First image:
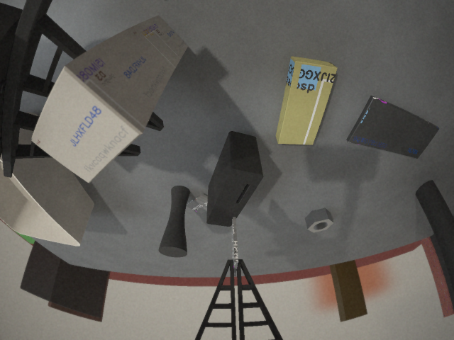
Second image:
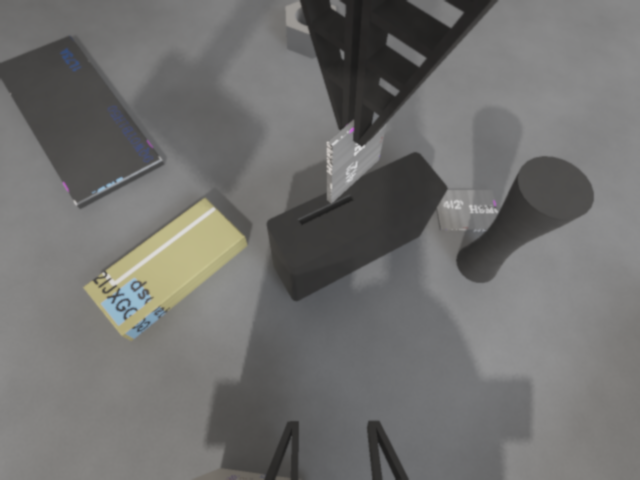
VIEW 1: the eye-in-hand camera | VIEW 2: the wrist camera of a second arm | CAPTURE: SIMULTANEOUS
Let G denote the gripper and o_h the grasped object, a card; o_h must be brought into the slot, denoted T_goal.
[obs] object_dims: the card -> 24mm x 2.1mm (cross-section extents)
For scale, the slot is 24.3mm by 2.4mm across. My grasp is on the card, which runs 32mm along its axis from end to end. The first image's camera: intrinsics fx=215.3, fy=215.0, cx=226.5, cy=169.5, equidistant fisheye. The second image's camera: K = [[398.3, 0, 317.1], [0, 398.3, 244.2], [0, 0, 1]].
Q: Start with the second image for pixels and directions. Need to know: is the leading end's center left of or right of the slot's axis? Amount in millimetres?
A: 8 mm right
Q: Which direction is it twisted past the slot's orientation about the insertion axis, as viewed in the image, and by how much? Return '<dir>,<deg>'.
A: counterclockwise,15.6
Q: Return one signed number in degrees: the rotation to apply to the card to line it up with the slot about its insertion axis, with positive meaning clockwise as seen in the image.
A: 15.6
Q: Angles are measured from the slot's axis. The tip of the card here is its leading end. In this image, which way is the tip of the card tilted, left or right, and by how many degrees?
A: Right, 2.8 degrees
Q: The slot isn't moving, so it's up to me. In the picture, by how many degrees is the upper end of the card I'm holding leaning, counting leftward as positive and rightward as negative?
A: 2.8°
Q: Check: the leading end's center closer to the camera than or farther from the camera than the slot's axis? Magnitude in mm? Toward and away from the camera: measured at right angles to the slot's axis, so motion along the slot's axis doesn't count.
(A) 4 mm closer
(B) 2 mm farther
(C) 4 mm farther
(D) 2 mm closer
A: D
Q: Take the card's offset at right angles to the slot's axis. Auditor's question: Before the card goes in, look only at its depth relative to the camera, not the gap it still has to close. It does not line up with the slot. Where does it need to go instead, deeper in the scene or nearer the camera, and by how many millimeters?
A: Deeper in the scene, 2 mm
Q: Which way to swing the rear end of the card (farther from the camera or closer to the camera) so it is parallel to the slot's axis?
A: Farther
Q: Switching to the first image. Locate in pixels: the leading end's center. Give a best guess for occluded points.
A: (233, 227)
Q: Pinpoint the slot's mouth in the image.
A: (242, 194)
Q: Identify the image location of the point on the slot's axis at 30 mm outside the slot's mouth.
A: (245, 230)
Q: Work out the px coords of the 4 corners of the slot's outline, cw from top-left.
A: (246, 184), (250, 185), (238, 203), (235, 203)
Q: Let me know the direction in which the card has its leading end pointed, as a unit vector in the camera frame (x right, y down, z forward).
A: [-0.02, -0.67, 0.75]
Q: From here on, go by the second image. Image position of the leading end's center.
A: (353, 179)
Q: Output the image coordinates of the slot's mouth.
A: (326, 209)
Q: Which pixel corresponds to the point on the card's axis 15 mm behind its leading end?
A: (356, 154)
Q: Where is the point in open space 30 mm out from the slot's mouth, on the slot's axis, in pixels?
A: (331, 164)
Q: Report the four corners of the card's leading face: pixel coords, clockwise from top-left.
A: (326, 199), (374, 156), (378, 160), (331, 203)
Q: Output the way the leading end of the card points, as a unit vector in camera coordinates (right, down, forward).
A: [0.02, 0.37, 0.93]
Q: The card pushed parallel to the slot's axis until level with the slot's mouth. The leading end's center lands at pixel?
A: (346, 216)
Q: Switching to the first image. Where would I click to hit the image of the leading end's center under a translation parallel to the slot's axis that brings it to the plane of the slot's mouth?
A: (232, 197)
